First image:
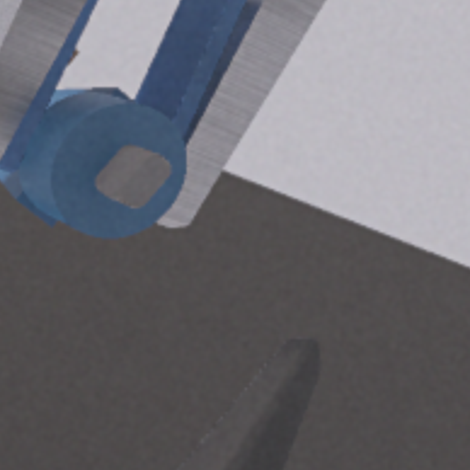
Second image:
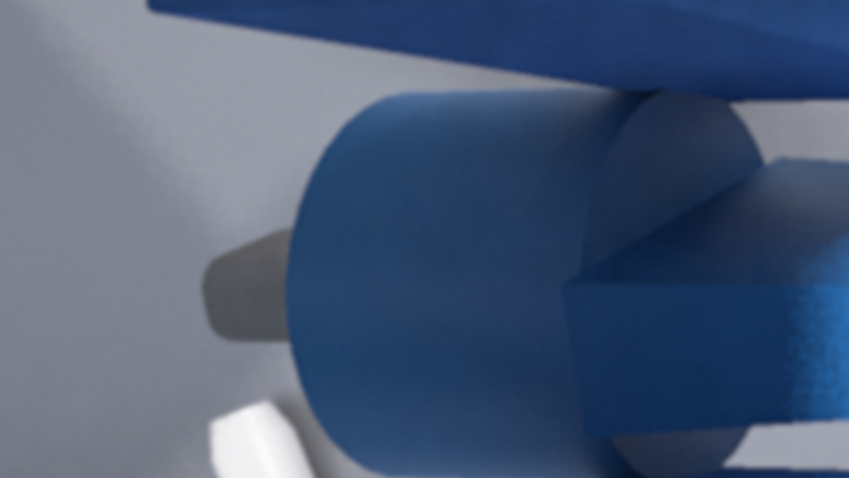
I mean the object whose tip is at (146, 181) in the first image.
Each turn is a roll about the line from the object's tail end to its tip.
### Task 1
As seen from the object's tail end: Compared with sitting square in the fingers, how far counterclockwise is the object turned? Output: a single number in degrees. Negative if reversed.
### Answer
18
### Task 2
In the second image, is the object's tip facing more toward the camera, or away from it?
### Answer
away
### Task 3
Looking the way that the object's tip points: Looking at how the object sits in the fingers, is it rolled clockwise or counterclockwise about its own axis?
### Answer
counterclockwise
